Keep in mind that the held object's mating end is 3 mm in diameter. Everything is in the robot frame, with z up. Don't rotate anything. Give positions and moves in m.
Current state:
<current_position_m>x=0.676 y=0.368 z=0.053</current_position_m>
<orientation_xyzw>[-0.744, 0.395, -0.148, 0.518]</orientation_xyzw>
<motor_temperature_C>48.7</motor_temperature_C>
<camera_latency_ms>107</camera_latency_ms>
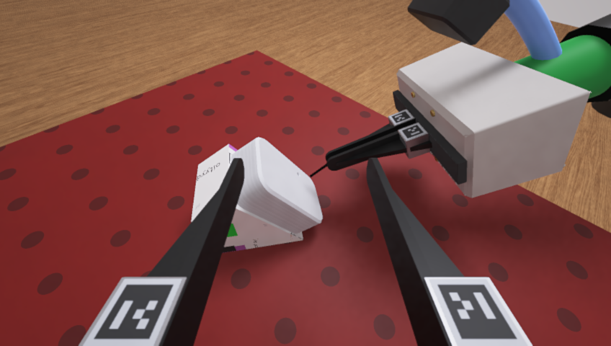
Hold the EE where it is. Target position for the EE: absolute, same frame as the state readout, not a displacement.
x=0.676 y=0.368 z=0.053
